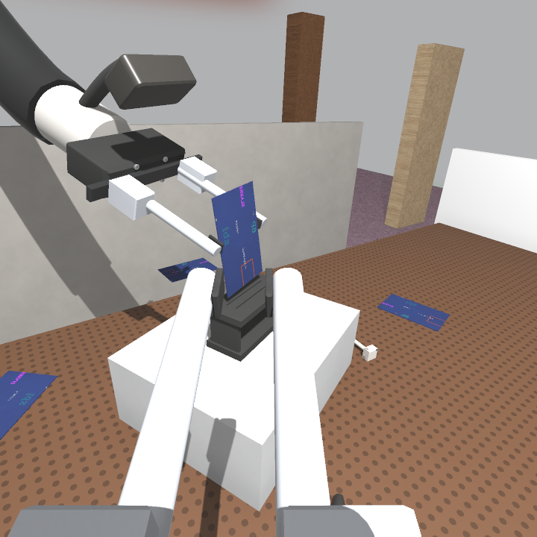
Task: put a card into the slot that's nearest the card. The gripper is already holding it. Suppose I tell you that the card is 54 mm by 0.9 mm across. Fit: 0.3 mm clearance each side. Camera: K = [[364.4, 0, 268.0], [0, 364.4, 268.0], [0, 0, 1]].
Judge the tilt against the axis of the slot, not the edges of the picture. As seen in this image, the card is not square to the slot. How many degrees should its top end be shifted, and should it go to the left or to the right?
7.5 degrees, to the right
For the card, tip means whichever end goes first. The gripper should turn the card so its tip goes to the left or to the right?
So the tip goes to the left.
